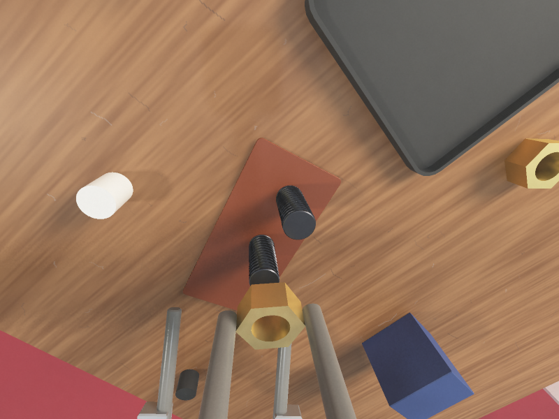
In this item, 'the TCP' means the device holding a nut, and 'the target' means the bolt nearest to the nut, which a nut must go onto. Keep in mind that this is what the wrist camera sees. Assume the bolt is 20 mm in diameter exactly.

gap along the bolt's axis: 15 mm
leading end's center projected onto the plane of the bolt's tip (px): (267, 285)
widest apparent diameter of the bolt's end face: 29 px
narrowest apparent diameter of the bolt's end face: 22 px
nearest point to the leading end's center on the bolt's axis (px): (265, 299)
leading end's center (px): (269, 303)
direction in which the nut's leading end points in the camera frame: [-0.07, -0.46, 0.88]
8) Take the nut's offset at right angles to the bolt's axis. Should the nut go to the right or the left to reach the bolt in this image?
The left
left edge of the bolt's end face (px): (250, 283)
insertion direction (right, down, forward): [-0.09, -0.42, 0.90]
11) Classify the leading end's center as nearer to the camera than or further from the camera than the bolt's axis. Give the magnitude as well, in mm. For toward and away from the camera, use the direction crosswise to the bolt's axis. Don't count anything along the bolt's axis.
further, 4 mm
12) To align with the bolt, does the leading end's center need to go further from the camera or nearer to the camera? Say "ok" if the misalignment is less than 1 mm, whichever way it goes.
nearer
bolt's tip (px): (264, 281)
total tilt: 2.7 deg
